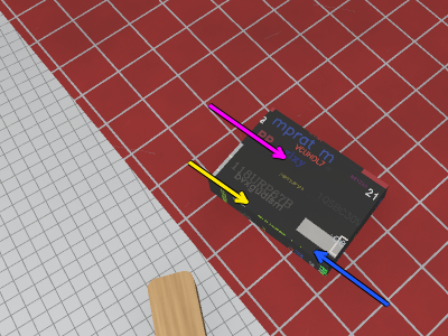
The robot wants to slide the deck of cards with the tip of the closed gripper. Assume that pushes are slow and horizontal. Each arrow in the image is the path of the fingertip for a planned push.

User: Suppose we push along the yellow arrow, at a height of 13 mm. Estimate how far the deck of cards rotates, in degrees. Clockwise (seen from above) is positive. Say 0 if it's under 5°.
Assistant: -14
